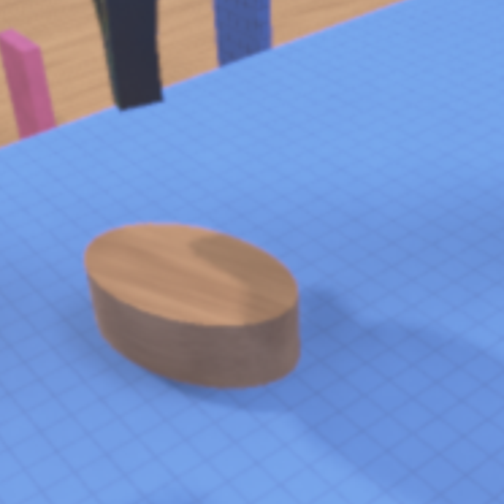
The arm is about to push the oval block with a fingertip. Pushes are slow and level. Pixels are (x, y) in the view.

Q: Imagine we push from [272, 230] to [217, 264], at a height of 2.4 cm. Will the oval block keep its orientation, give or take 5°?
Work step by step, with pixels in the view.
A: In the view, it goes mostly left.
The center of mass is at [191, 302]. Projected to the push's height, it's at [189, 281].
The push's line passes through the center of mass.
Pushing left, through the center of mass, slides it with almost no turn.
Answer: Yes
